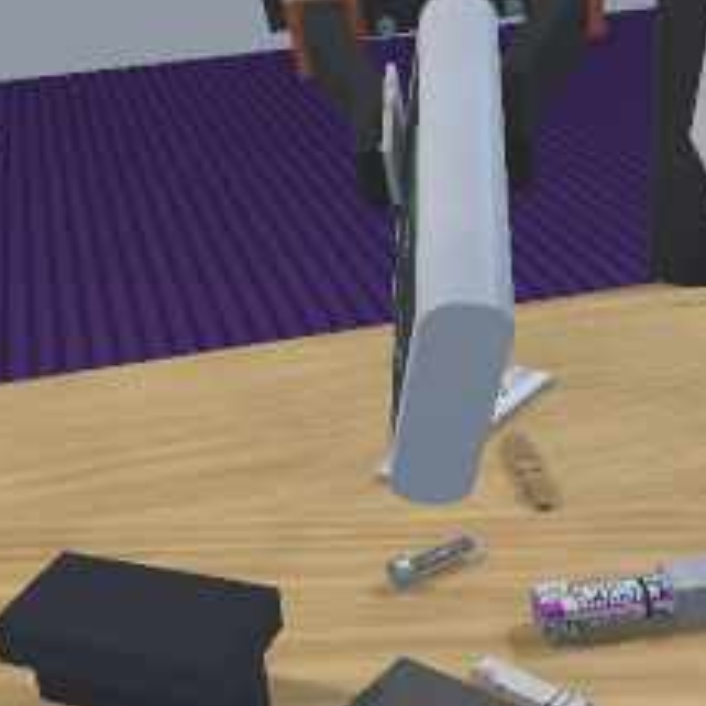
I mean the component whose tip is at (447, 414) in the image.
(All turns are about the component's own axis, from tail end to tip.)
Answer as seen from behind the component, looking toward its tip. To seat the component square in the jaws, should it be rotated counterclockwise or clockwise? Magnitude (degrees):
Clockwise, 15.6°
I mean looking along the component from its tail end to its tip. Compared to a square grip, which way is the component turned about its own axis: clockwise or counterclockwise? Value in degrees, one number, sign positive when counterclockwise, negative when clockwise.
15.6
